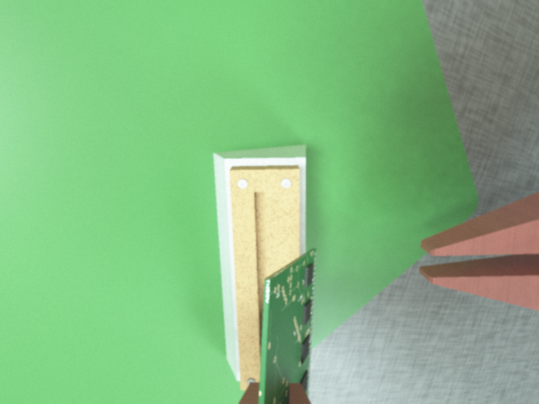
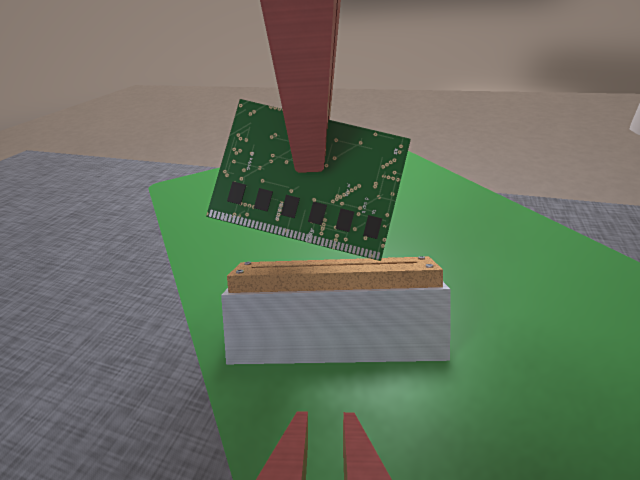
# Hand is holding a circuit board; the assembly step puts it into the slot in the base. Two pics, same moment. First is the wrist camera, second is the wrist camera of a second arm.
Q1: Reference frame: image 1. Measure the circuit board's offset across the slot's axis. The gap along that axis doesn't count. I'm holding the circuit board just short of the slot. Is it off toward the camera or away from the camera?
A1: It's off away from the camera.
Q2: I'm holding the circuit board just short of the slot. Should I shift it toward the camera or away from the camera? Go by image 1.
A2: I should shift it toward the camera.
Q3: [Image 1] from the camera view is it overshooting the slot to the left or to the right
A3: to the right
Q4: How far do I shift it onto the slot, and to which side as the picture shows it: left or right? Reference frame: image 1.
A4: 20 mm to the left
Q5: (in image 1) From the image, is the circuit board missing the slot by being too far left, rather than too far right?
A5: No
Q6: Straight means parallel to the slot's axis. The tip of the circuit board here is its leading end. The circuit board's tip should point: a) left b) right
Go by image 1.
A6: a
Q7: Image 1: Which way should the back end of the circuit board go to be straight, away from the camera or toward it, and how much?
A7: Away from the camera, 17 degrees.
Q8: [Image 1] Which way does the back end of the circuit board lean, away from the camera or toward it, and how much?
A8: Toward the camera, 17 degrees.
